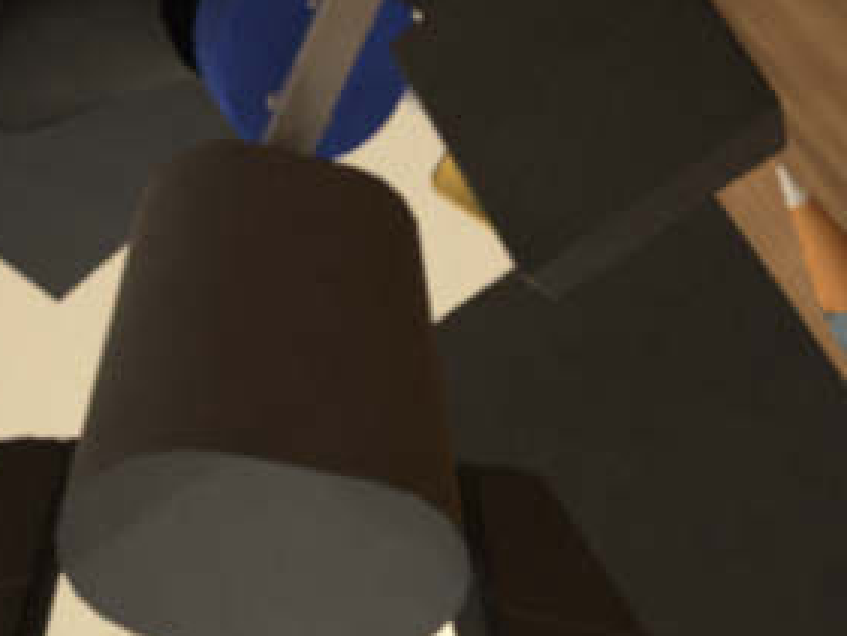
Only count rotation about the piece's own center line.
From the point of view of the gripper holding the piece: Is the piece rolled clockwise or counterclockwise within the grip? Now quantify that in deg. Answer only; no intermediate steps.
clockwise, 10 degrees

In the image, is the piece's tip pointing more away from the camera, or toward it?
away
